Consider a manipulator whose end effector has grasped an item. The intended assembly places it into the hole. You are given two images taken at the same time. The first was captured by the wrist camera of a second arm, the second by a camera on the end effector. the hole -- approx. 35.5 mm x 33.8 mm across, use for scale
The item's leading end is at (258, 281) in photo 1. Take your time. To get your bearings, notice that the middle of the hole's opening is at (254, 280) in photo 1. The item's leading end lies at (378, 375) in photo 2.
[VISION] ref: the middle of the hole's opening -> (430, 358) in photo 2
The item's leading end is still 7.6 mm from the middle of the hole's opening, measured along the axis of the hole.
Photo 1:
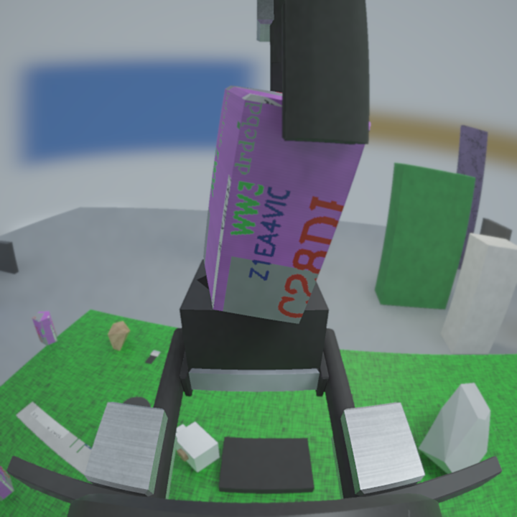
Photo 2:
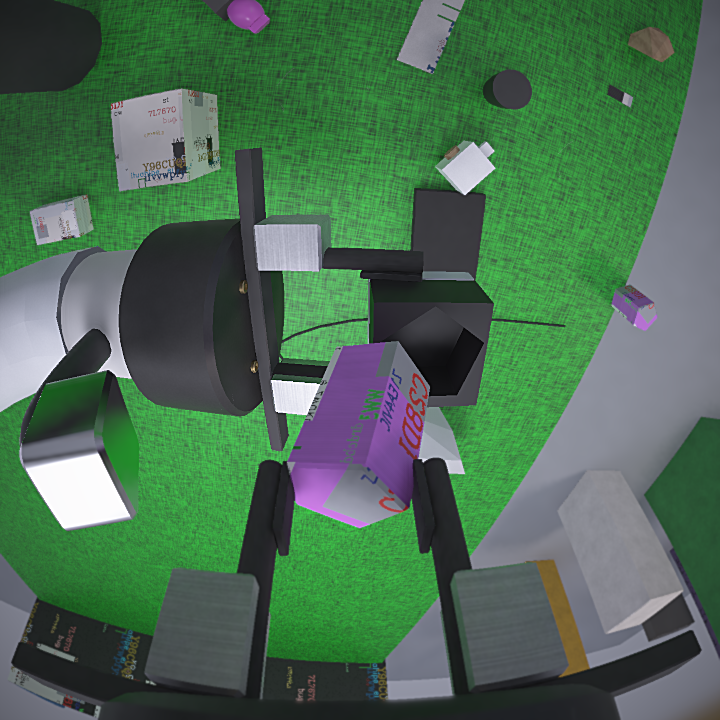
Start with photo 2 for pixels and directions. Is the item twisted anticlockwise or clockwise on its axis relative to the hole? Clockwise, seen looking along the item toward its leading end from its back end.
clockwise

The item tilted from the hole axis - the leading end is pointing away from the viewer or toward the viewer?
toward

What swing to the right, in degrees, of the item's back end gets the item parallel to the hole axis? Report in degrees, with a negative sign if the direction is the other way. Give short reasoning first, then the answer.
Leading end at (378, 375)
30 mm back along its center line: (355, 452)
If it were straight, that would be at (387, 440)
The difference has a component of 35.1 px to the left
At about 3.91 px/mm, that's 35.1 / 3.91 = 9.0 mm
Its back end leans asin(9.0 / 30) = 17° that way, so its leading end points to the right
Answer: 17

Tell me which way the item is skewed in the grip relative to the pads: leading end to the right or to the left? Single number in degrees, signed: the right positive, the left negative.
15

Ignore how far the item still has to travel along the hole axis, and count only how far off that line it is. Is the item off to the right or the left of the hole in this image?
The left

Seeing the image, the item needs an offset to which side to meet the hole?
The right
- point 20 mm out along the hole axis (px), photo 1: (254, 218)
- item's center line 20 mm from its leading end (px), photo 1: (276, 211)
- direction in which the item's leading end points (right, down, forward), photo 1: [-0.19, 0.79, 0.58]
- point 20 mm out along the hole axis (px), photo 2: (443, 394)
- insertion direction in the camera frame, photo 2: [-0.04, -0.52, 0.85]
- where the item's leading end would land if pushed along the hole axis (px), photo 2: (376, 362)
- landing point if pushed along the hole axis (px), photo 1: (258, 308)

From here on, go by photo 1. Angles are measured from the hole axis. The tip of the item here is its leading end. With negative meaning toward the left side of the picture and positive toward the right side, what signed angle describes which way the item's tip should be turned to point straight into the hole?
+10°

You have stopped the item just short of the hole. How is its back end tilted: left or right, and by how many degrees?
Right, 10°

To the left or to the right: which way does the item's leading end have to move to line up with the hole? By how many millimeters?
1.3 mm left

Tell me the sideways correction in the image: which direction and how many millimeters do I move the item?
Left, 1.3 mm

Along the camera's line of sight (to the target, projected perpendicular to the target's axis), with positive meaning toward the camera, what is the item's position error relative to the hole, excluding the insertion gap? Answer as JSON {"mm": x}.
{"mm": 17.7}

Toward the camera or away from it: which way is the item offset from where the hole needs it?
Toward
